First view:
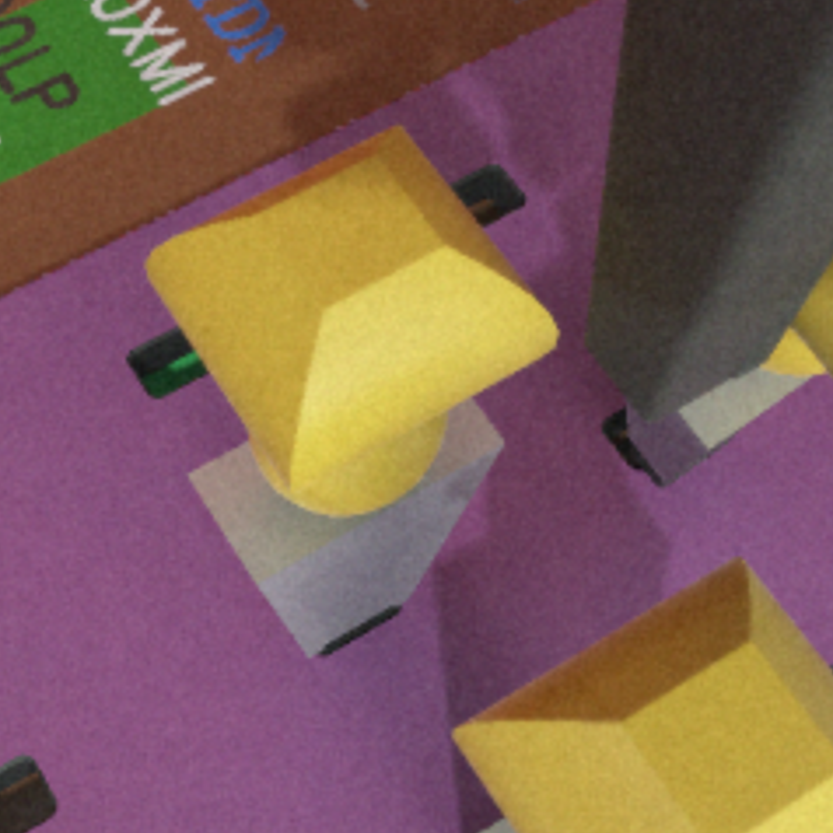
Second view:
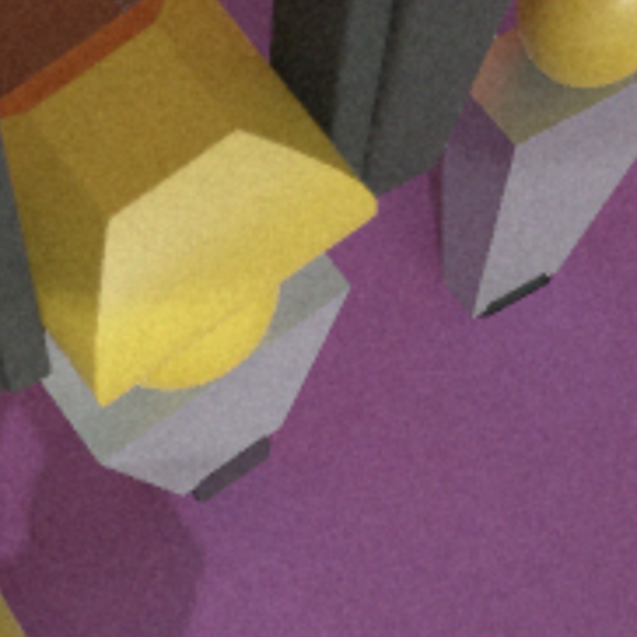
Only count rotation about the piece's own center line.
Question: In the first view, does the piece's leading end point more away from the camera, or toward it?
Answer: away
